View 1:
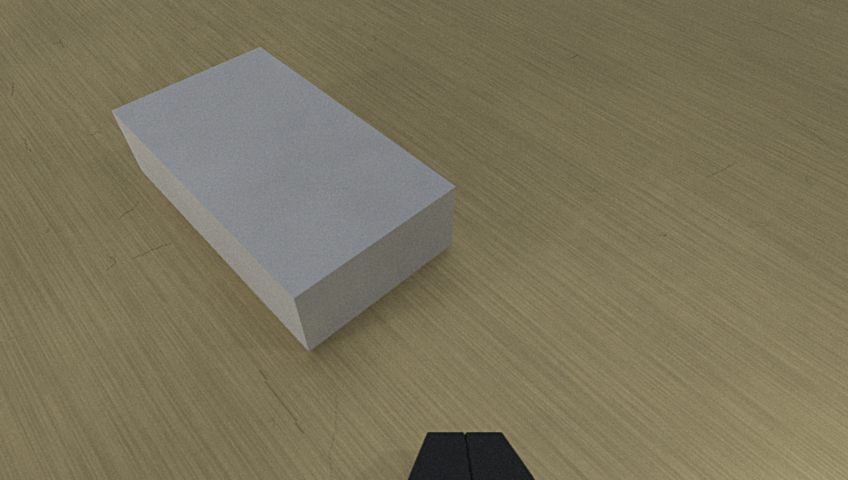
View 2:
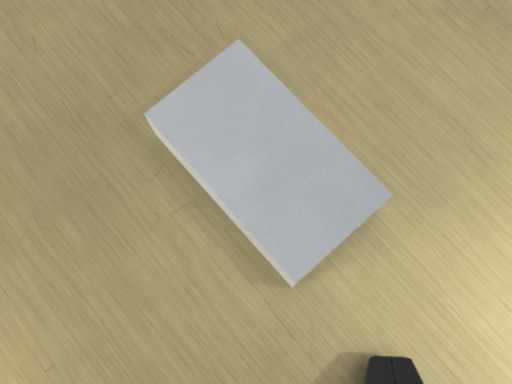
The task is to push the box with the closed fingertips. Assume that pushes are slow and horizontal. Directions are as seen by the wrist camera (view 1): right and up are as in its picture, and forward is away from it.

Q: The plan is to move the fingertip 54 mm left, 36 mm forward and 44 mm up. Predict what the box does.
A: It slides, and turns clockwise by about 20° (seen from above).

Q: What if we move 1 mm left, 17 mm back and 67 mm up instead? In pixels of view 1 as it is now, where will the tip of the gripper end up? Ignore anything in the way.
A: (463, 117)

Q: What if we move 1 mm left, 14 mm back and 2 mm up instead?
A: (462, 474)

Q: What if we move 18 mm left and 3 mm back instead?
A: (377, 461)

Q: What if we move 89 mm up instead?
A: (463, 30)
